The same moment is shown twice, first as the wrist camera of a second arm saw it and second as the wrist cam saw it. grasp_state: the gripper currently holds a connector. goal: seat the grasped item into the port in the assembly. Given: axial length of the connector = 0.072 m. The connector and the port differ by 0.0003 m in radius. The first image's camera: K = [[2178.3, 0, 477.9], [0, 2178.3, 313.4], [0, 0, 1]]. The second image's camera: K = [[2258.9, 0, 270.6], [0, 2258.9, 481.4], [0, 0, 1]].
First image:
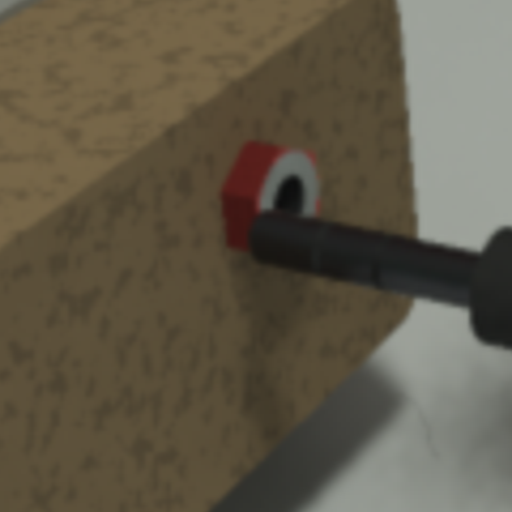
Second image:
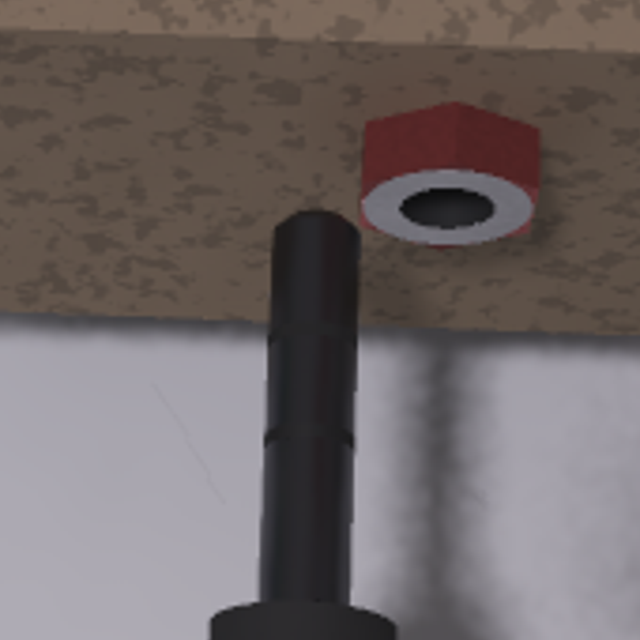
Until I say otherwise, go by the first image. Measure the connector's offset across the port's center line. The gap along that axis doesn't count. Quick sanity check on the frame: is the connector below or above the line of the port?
Below

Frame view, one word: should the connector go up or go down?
up

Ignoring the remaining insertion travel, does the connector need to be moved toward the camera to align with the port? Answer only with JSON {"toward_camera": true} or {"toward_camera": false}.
{"toward_camera": false}

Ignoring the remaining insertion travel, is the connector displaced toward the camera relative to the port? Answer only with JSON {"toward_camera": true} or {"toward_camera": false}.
{"toward_camera": true}

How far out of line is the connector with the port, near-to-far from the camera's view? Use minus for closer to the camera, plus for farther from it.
-8.5 mm
